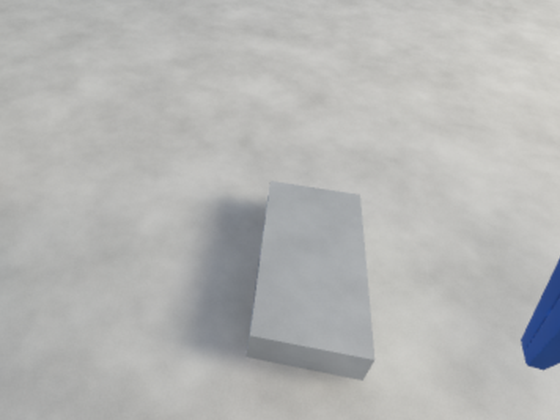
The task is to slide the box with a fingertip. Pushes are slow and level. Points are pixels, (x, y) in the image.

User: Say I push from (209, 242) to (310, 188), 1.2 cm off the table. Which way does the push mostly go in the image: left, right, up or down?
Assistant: right

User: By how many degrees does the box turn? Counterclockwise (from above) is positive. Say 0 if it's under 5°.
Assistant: -20
